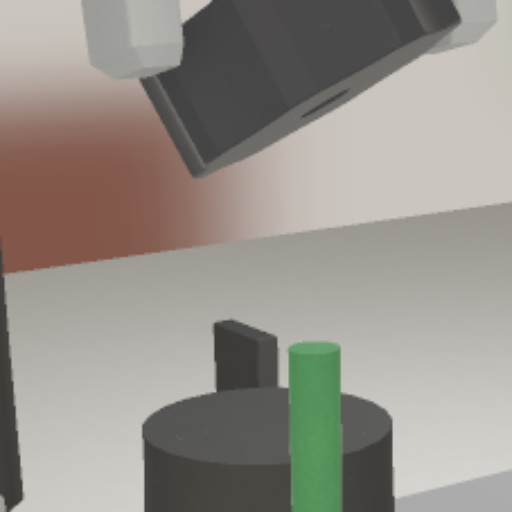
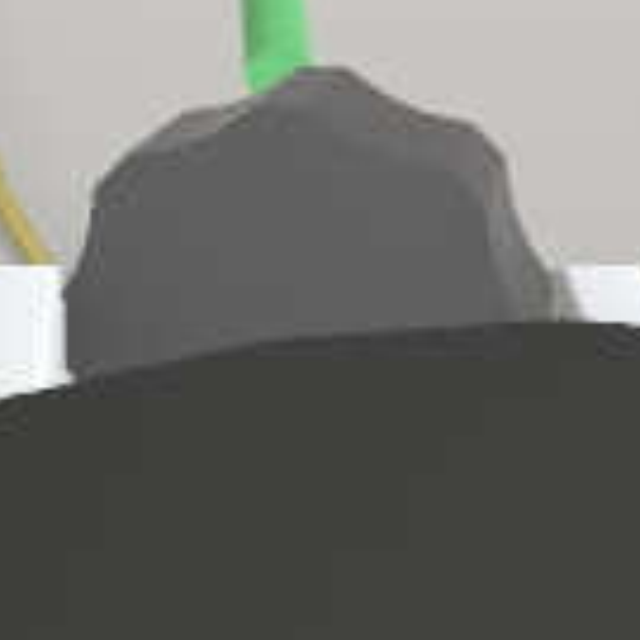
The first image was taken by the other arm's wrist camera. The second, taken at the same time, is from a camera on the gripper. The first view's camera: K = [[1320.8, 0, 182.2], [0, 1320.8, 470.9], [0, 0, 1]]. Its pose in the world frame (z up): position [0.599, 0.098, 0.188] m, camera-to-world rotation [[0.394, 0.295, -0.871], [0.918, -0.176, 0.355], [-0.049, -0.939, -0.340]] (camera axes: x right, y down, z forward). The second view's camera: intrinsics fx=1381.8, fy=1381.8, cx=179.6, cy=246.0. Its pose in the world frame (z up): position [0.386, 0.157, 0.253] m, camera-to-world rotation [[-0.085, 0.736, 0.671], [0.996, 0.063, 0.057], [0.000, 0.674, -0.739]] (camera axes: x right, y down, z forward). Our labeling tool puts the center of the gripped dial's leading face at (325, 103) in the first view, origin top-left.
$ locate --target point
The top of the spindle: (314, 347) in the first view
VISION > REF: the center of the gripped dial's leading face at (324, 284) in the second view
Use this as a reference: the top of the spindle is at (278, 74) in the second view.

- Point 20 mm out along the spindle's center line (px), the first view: (311, 181)
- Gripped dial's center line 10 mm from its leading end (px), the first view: (283, 25)
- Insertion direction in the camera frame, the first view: [0.05, 0.94, 0.34]
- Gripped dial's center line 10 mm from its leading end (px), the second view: (295, 330)
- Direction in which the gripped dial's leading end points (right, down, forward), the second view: [0.30, -0.31, 0.90]
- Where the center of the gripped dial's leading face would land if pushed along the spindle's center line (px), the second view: (300, 73)
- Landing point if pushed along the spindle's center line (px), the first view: (327, 344)

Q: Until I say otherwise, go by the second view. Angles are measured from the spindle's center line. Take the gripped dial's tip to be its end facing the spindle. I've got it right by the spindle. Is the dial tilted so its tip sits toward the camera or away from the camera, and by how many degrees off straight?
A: Tip away from the camera, 25.3°

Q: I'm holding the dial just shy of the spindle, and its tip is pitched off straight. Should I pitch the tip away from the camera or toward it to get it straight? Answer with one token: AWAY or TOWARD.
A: TOWARD

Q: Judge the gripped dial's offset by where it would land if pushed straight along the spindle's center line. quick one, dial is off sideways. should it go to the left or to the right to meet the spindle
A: to the left

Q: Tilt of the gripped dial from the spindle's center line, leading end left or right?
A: Right

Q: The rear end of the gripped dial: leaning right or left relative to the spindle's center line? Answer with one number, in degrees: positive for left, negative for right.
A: 14.5

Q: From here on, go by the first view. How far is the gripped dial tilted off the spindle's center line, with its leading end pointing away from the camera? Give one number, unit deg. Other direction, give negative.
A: -9.5

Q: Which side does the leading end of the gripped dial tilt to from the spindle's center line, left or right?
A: Right

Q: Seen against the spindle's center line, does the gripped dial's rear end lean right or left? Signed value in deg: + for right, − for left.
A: -27.4
